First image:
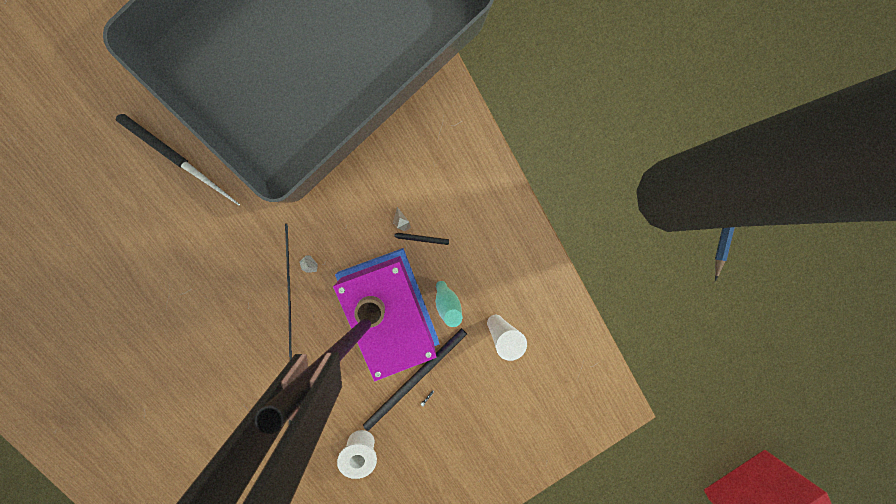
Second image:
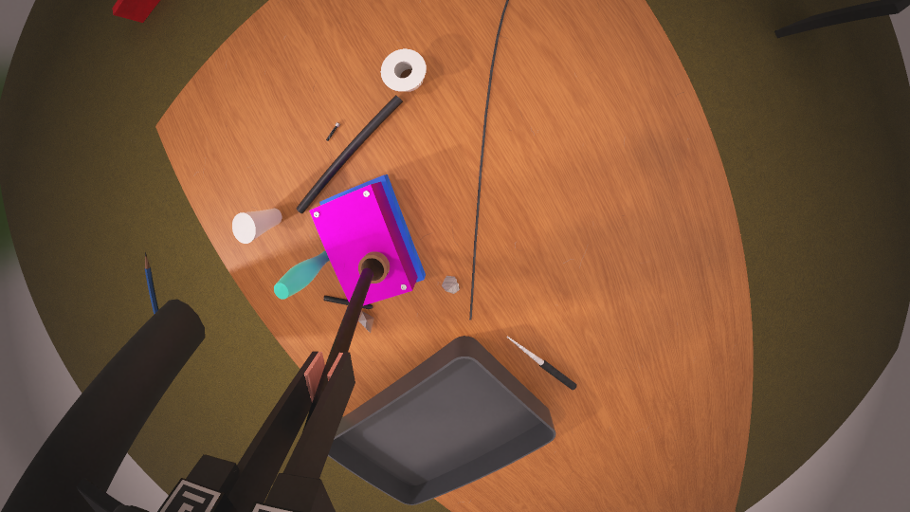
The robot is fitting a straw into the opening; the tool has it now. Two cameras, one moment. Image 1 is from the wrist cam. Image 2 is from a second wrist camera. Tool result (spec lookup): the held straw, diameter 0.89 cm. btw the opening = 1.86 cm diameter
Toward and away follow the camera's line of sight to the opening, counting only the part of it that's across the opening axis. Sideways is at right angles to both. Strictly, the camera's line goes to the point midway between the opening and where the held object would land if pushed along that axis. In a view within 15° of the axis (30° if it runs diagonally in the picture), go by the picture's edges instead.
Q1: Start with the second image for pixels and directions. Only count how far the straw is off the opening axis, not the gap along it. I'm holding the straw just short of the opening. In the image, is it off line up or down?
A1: up
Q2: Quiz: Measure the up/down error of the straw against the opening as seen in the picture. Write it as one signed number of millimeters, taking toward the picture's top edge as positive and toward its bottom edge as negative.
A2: +2.8 mm
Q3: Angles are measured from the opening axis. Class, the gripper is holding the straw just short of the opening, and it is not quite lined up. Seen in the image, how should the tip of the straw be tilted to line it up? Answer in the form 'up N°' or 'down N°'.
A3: down 9°
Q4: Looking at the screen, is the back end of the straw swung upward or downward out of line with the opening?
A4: downward
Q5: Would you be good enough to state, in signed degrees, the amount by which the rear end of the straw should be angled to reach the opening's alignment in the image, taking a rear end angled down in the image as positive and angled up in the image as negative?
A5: -9°
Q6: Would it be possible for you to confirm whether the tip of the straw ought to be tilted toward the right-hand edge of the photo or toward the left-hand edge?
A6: It ought to be tilted toward the right-hand edge.
